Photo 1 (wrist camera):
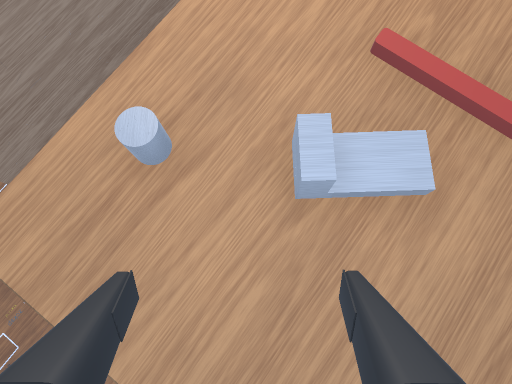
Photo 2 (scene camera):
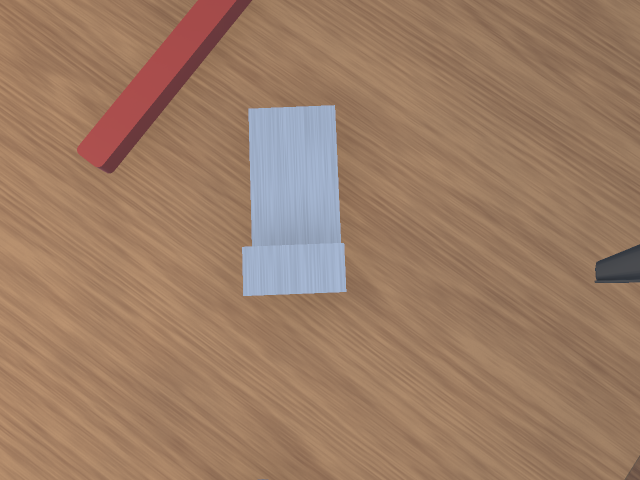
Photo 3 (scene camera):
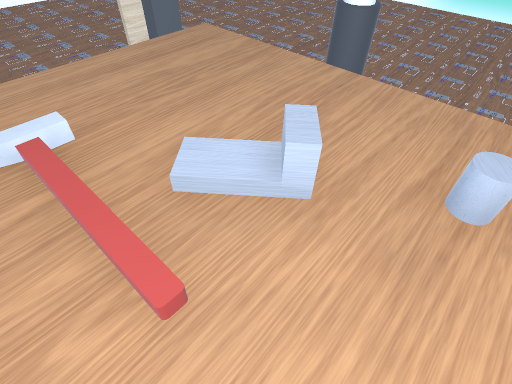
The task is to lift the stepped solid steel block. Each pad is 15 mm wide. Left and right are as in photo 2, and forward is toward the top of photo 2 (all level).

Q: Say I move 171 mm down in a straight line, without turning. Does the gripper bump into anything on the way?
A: Yes
